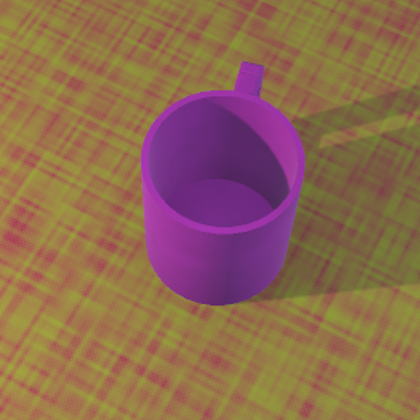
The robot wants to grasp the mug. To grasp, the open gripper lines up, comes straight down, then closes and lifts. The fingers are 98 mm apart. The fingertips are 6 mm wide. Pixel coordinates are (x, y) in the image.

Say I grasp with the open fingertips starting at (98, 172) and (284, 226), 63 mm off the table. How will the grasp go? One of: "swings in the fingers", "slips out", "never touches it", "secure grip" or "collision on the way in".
collision on the way in
